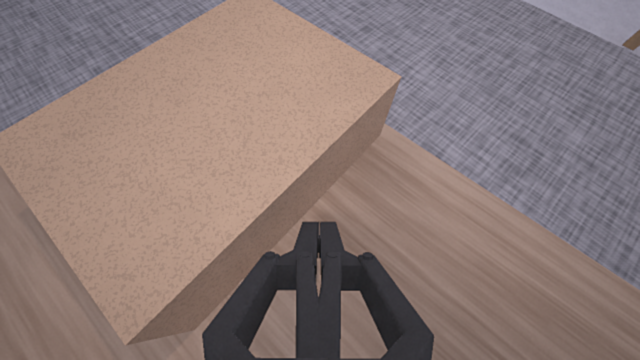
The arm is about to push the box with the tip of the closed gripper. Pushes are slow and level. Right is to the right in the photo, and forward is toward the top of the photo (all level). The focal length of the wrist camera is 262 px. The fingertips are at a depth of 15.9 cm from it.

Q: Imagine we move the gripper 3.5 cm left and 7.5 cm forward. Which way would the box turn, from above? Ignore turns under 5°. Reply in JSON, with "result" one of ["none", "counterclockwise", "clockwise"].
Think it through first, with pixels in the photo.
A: The push goes from [319, 230] to [270, 129].
In the photo, it goes mostly up.
The center of mass is at [225, 137]. Projected to the push's height, it's at [223, 133].
The push's line passes right of the center of mass.
Pushing up, right of the center of mass, turns it counterclockwise.
Answer: {"result": "counterclockwise"}
